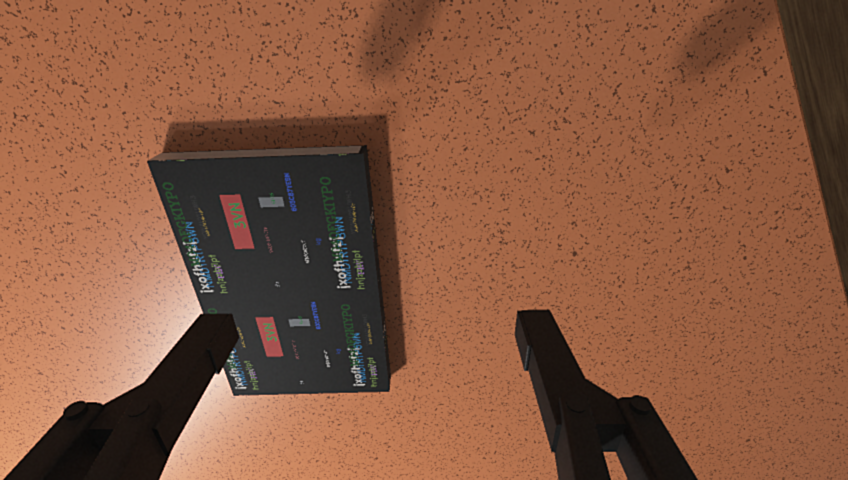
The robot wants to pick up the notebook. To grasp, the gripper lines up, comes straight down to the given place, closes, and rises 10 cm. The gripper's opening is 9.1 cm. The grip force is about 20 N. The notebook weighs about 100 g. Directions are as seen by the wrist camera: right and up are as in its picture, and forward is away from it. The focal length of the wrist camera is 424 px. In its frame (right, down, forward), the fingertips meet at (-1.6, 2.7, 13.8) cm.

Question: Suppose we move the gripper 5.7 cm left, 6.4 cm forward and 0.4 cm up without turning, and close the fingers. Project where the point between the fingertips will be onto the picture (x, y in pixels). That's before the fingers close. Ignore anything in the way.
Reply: (272, 289)

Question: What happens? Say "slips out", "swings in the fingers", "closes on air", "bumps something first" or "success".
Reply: bumps something first

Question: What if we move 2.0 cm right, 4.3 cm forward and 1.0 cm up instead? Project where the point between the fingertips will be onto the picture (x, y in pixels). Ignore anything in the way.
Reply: (434, 281)

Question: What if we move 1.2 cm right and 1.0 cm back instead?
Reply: (411, 330)

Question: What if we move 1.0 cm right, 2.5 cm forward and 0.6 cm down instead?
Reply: (408, 327)

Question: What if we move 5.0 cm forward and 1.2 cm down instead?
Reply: (388, 328)
